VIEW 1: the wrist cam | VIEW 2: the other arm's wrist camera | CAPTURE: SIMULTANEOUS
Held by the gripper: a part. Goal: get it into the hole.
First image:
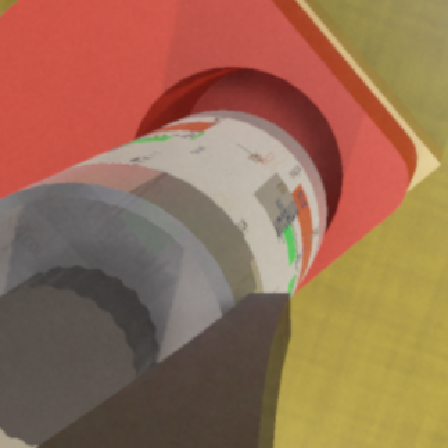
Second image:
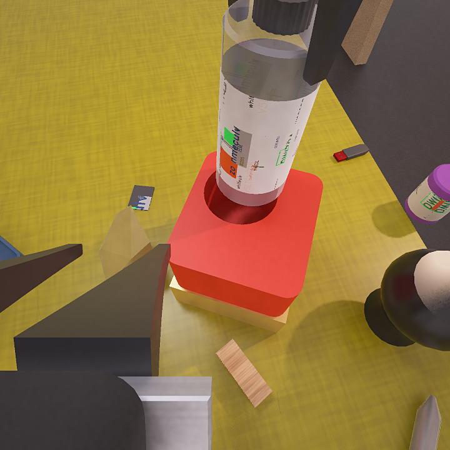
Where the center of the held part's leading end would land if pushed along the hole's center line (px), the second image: (248, 187)
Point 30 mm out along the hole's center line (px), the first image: (209, 187)
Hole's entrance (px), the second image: (240, 192)
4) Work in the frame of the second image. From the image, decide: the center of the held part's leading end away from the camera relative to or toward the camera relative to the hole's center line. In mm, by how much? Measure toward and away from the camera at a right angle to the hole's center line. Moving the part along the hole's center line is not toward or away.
Away, 4.9 mm
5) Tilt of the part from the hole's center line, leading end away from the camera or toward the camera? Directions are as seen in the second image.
Toward
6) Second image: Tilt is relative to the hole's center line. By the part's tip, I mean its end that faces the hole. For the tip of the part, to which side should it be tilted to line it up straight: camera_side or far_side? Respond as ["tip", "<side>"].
["tip", "far_side"]
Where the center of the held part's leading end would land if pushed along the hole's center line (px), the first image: (237, 202)
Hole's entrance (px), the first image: (236, 174)
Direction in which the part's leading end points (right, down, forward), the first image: [0.00, -0.21, 0.98]
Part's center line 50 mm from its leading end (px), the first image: (178, 253)
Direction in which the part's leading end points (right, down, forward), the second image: [-0.05, 0.50, 0.86]
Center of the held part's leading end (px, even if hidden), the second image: (249, 179)
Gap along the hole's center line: 10.7 mm
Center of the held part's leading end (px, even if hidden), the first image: (229, 208)
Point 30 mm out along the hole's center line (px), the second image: (243, 167)
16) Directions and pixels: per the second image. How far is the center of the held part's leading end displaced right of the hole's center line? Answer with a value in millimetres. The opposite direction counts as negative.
5.7
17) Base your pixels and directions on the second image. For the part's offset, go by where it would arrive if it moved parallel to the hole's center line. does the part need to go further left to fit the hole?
yes
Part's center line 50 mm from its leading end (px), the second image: (260, 127)
